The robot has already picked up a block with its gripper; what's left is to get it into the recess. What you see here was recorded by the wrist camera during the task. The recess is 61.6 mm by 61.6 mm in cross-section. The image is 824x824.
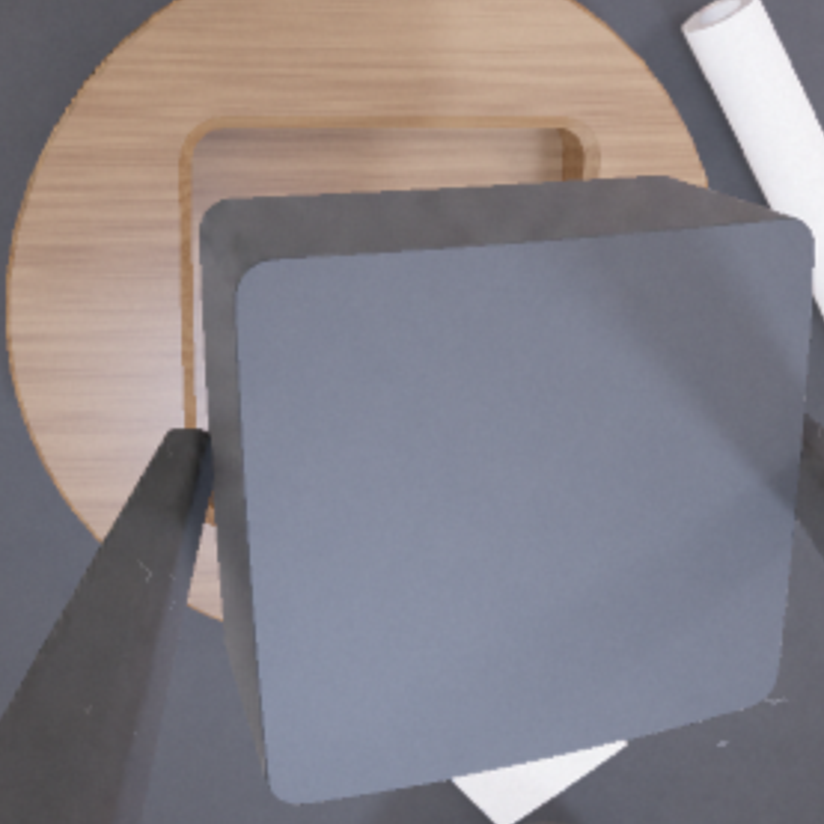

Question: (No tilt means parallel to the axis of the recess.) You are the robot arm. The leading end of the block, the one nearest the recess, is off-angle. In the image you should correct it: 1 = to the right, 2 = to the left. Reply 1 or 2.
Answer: 1
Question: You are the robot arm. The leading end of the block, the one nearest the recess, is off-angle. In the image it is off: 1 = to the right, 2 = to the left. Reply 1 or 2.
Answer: 2
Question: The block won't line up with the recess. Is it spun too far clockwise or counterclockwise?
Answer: It's spun 2° too far counterclockwise.
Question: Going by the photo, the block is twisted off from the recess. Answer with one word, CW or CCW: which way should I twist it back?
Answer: CW
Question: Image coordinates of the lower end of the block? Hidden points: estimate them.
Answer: [456, 428]
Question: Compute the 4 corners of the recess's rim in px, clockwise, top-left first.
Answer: [192, 129], [590, 128], [572, 490], [201, 519]
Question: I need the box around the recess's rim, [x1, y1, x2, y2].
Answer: [192, 128, 590, 519]
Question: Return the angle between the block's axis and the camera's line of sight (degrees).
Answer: 28°
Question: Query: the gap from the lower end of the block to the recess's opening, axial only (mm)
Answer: 42 mm
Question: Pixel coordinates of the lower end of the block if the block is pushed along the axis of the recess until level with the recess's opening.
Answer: [381, 330]
